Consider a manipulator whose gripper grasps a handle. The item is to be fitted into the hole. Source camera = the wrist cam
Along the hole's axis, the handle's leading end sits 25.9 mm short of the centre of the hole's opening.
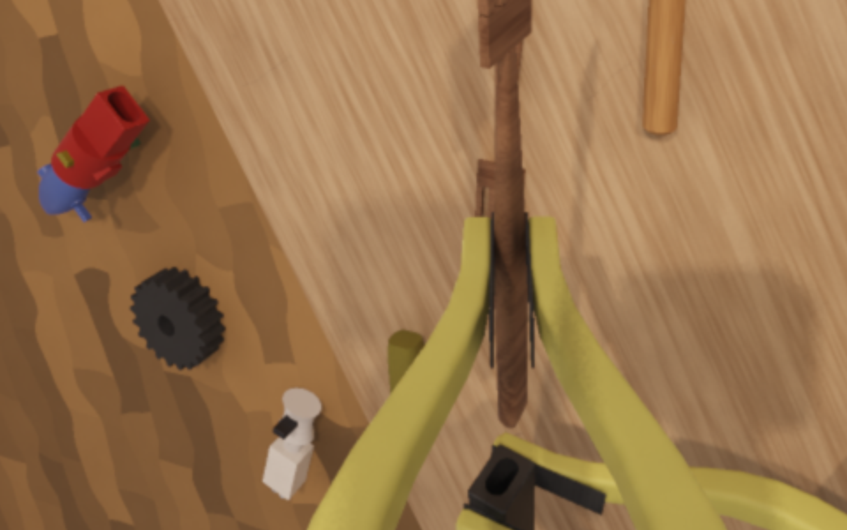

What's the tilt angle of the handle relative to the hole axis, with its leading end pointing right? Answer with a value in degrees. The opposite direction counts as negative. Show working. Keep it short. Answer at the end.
Leading end at (513, 418)
50 mm back along its center line: (510, 275)
If it were straight, that would be at (510, 275)
The difference has a component of 0.0 px right
At about 4.3 px/mm, that's 0.0 / 4.3 = 0.0 mm
Its rear end leans asin(0.0 / 50) = 0° that way
Final answer: 0
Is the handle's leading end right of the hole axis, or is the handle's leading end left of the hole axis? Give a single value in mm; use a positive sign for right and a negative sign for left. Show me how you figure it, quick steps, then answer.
Leading end at (513, 418), hole at (501, 476)
Gap along the axis ≈ 25.9 mm
Pushed straight in, it lands at (514, 478)
Its miss has a component of 12.3 px right
Scale that way ≈ 3.51 px/mm
Offset = 12.3 / 3.51 = 3.5 mm
Final answer: +3.5
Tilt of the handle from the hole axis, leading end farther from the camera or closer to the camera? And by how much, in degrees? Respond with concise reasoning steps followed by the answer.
If it were straight, the handle would be seen about 38° from end-on
It's seen about 38° from end-on
Its rear end leans 38 - 38 = 0°
Final answer: 0°
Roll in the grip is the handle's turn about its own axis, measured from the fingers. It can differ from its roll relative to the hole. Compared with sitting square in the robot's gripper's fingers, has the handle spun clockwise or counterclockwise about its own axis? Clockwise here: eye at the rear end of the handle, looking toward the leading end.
Clockwise
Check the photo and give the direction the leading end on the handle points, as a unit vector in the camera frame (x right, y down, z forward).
[0.04, 0.87, 0.48]
